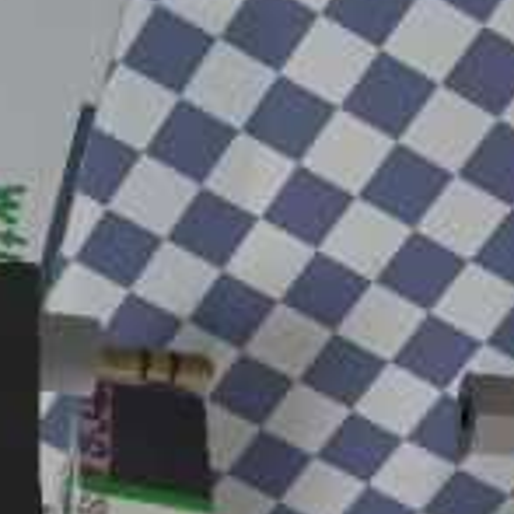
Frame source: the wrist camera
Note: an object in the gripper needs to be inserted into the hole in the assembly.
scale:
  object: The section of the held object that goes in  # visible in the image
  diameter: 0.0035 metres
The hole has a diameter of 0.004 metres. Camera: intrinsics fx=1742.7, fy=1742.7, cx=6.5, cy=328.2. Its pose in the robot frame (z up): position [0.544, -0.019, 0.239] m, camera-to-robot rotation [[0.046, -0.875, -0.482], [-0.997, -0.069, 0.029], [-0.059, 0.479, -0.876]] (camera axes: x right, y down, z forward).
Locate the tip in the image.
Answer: (209, 370)
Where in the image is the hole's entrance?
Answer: (466, 412)
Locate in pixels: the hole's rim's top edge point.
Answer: (467, 394)
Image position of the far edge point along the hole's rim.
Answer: (462, 412)
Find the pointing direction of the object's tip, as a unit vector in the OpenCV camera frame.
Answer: [0.96, 0.11, 0.24]
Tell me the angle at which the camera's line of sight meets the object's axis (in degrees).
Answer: 70°
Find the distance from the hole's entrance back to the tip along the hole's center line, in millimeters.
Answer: 28.1 mm
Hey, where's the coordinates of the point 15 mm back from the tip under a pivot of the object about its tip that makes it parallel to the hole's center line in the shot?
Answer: (76, 361)
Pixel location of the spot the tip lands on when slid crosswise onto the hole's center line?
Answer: (211, 394)
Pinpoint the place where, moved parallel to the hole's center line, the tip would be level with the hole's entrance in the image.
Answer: (459, 387)
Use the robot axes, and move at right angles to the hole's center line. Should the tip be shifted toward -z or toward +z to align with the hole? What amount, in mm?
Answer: +z, 5.0 mm
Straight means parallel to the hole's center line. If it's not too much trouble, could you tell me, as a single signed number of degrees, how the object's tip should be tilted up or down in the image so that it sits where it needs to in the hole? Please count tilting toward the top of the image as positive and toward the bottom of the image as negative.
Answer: +2°
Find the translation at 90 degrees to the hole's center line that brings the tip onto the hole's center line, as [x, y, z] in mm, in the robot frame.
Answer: [-0.2, 0.0, 5.0]
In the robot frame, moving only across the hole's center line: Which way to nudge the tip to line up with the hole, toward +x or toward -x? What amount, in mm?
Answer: -x, 0.2 mm
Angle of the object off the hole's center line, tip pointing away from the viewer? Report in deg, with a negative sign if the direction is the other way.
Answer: 15
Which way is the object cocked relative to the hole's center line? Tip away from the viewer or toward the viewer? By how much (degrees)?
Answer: away, 15°
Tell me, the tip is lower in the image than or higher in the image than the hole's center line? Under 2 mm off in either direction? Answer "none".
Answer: higher
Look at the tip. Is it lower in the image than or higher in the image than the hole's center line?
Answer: higher
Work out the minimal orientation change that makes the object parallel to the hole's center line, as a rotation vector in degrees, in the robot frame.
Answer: [-12, 0, 10]
